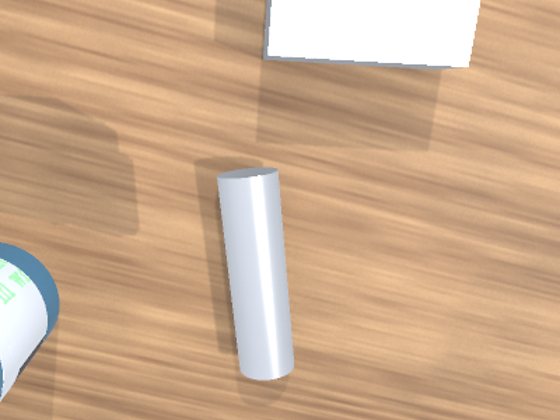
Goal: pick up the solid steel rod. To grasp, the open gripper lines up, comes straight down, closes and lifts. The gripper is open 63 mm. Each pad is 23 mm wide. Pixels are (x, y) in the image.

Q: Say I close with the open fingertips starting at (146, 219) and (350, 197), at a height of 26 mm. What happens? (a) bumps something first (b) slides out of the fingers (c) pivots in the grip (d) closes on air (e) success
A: d
